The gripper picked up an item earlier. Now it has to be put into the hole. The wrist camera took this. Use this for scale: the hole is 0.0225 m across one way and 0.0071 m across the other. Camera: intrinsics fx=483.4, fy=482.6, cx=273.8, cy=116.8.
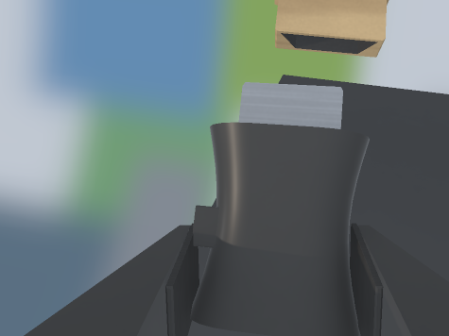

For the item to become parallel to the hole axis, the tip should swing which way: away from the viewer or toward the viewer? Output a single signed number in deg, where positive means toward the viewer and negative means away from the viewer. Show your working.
If it were straight, the item would be seen about 68° from end-on
It's seen about 75° from end-on
Its rear end leans 75 - 68 = 7° away from the viewer, so its tip points toward the viewer
So: -7
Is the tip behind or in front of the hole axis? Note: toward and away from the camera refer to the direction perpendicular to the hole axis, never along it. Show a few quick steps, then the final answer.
Tip at [293, 88], hole at [327, 44]
Gap along the axis ≈ 13.2 mm
Pushed straight in, it lands at [298, 35]
Its miss has a component of 7.0 px toward the viewer
Scale that way ≈ 2.0 px/mm
Offset = 7.0 / 2.0 = 3.5 mm
So: In front
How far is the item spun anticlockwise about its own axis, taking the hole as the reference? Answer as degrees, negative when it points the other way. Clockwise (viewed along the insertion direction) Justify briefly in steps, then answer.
Across its tip, its midline runs from [249, 86] to [338, 90]
Matched to the hole, that would run from [249, 84] to [338, 91]
So it's rolled about 7° anticlockwise
So: 7
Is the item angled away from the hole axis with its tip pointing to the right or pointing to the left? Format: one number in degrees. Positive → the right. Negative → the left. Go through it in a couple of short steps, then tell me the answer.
Tip at [293, 88]
30 mm back along its center line: [282, 226]
If it were straight, that would be at [280, 225]
The difference has a component of 1.6 px to the right
At about 4.84 px/mm, that's 1.6 / 4.84 = 0.3 mm
Its rear end leans asin(0.3 / 30) = 1° that way, so its tip points to the left
So: -1
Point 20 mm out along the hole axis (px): [321, 124]
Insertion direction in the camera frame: [0.10, -0.95, 0.31]
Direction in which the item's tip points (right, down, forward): [0.09, -0.98, 0.19]
